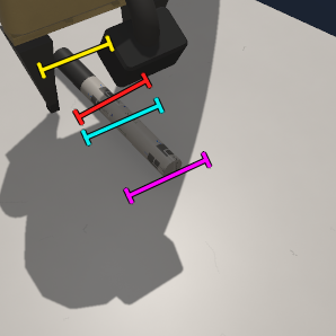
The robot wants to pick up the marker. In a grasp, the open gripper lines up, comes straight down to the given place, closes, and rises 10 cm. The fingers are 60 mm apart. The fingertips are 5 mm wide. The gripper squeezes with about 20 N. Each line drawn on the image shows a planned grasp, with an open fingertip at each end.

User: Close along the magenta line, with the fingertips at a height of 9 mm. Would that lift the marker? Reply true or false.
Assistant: false
